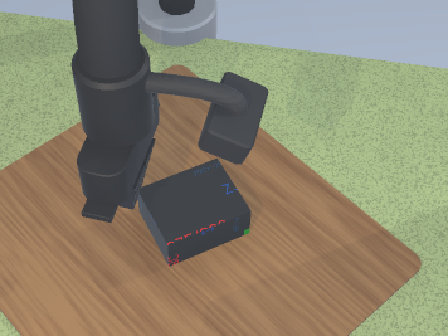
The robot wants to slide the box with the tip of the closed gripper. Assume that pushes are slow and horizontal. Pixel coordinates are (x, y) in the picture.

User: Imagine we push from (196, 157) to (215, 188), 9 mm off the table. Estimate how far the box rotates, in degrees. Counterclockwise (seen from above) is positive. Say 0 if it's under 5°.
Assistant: -25
